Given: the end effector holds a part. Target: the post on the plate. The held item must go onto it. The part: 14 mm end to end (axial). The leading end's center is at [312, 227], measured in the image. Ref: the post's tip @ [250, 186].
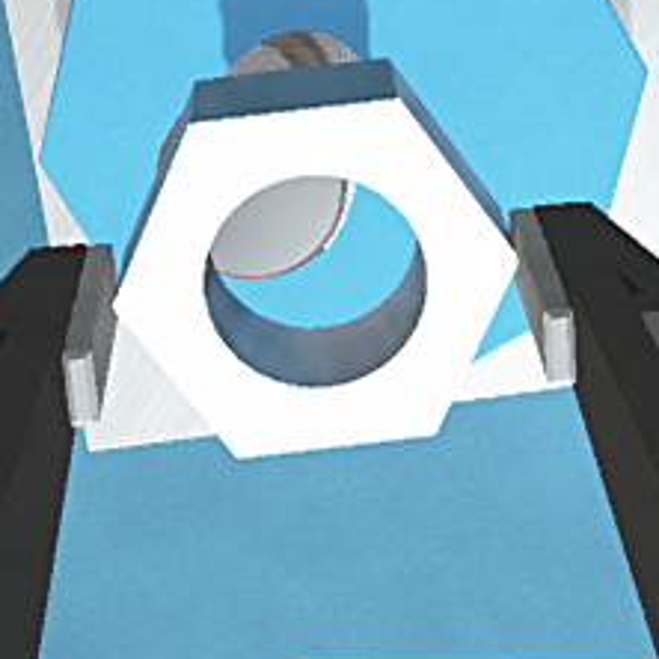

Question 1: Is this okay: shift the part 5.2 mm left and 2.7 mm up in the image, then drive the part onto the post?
No. Swing the part's back end 5 degrees left and 8 degrees up in the image, pivoting on its leading end. Then make that move, and push it straight on.
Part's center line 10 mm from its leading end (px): [314, 268]
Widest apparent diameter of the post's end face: 183 px
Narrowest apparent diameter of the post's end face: 178 px
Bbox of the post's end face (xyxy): [159, 95, 340, 276]
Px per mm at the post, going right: 12.5
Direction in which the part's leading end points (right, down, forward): [-0.04, -0.37, 0.93]

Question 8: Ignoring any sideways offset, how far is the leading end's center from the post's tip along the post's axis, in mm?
Can't tell exactly from nearly end-on: about 0 to 6 mm. A side view would help.
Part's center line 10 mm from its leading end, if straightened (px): [303, 249]
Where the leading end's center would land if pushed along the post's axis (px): [315, 221]
